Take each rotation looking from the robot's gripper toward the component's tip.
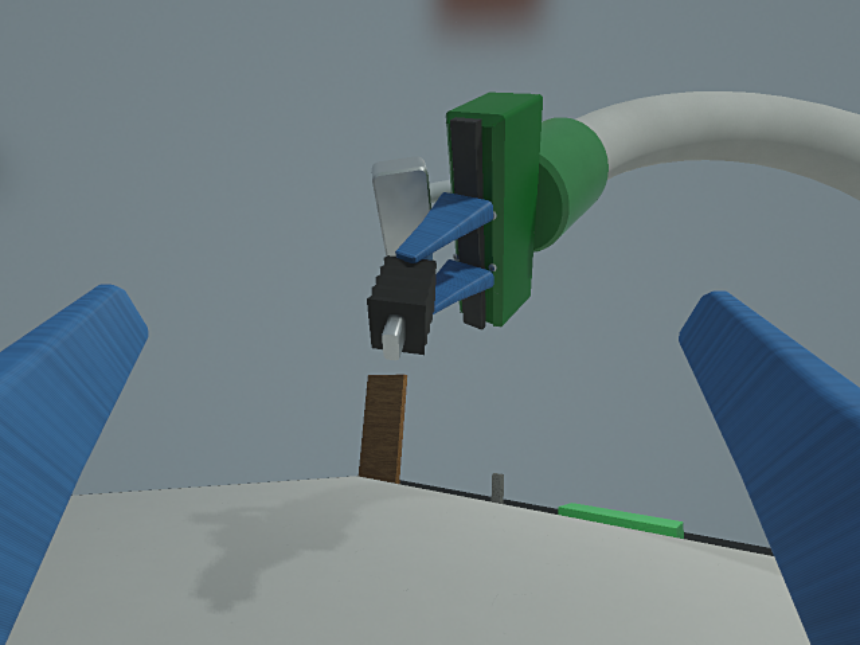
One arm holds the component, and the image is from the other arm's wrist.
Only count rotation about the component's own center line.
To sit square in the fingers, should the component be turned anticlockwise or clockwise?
clockwise
